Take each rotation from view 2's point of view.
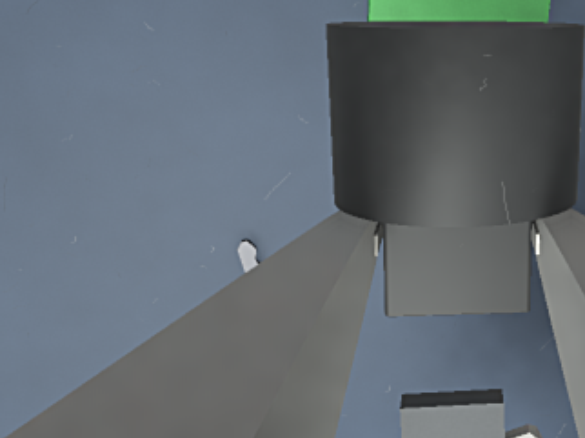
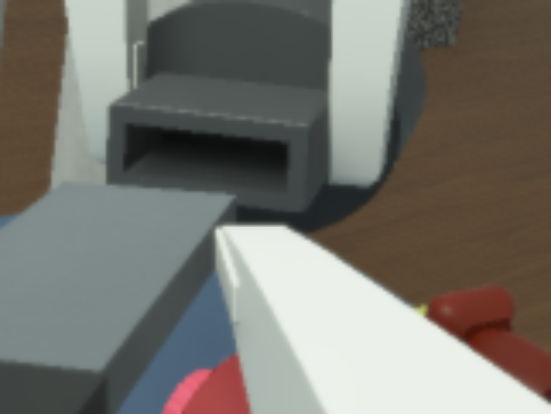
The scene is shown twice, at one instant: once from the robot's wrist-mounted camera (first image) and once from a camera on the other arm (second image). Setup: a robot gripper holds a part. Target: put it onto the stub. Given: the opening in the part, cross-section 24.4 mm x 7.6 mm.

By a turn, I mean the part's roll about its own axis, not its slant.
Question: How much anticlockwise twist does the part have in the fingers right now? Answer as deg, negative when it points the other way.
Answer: -2

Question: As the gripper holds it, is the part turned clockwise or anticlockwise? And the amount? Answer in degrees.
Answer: clockwise, 2°

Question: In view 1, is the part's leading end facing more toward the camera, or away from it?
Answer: away
